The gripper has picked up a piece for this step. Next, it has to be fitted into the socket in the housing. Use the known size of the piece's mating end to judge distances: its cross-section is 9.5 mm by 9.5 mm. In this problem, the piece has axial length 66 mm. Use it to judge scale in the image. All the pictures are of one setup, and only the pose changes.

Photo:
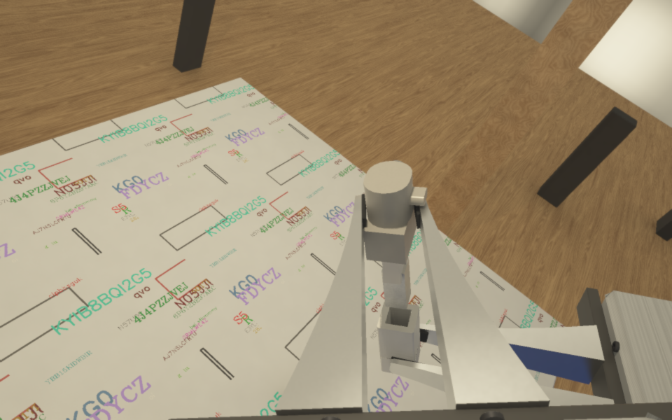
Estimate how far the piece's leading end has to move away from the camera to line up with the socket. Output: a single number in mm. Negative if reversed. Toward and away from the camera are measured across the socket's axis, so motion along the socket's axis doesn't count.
-2.0

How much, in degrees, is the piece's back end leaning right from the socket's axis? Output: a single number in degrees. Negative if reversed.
-1

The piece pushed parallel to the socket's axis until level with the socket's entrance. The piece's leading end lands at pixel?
[399, 312]

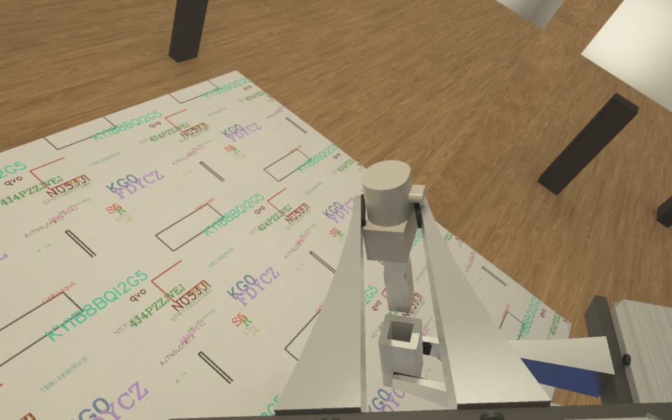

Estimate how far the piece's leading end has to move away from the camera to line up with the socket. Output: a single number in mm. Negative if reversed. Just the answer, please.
-8.9

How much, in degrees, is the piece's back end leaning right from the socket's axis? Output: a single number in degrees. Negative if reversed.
-2

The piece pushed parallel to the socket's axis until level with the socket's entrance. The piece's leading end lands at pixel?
[402, 314]

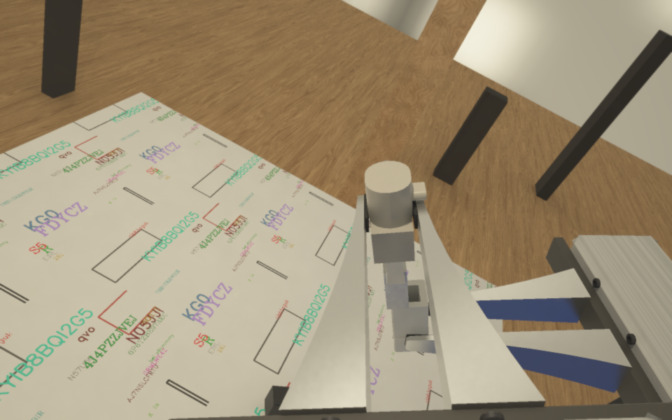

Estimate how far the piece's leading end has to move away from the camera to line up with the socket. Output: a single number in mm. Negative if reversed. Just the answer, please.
6.0

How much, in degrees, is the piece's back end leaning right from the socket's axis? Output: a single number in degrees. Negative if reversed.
0

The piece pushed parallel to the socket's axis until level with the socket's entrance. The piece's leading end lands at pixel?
[397, 303]

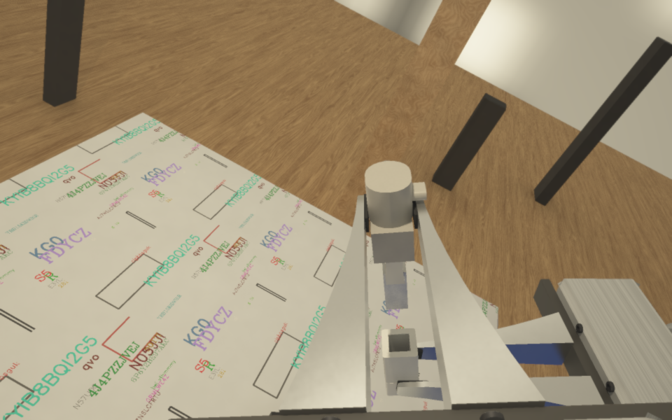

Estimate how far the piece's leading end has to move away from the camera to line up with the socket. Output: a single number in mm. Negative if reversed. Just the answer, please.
0.0

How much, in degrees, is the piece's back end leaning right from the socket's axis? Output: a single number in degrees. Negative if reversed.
0

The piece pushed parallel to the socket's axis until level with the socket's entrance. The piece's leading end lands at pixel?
[399, 342]

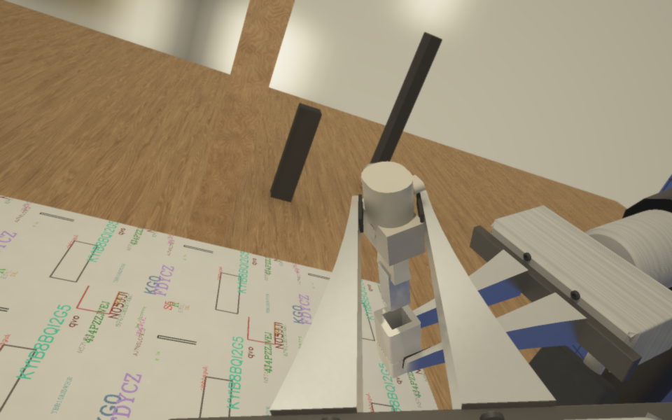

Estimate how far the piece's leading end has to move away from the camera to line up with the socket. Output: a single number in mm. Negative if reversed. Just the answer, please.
0.1

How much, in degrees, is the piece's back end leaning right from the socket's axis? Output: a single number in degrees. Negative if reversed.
0

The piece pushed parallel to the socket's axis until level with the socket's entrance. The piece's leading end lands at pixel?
[396, 317]

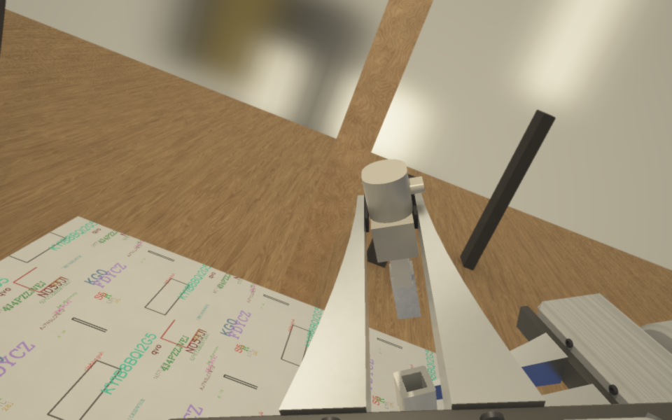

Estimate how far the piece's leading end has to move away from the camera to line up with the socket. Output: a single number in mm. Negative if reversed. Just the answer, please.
3.6

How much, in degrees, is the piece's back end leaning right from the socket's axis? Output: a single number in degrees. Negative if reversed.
-3

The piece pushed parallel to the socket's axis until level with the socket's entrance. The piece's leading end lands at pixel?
[416, 387]

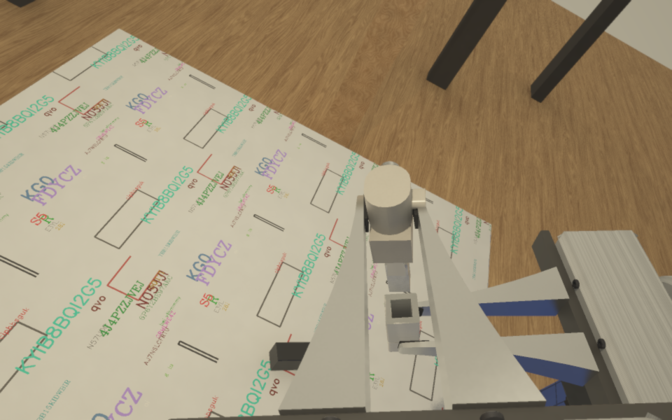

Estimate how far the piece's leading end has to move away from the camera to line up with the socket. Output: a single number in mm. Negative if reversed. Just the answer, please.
-1.5

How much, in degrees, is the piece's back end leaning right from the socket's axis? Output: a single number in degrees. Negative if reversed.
-3

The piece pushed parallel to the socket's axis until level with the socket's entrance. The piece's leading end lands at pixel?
[401, 305]

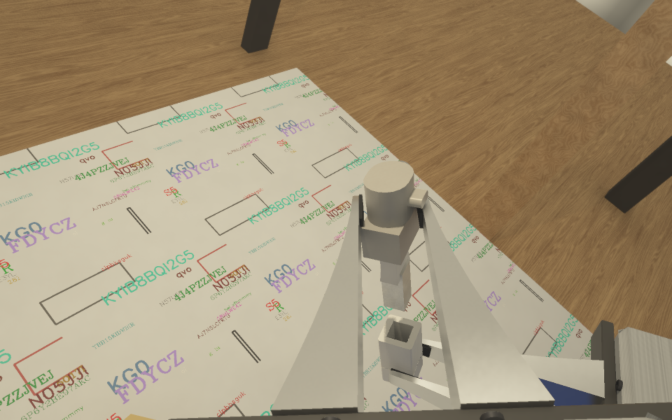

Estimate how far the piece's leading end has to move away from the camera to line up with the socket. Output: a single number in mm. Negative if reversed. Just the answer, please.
0.2

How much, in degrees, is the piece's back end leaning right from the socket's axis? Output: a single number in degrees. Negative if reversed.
0

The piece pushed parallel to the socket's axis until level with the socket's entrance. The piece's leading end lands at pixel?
[399, 331]
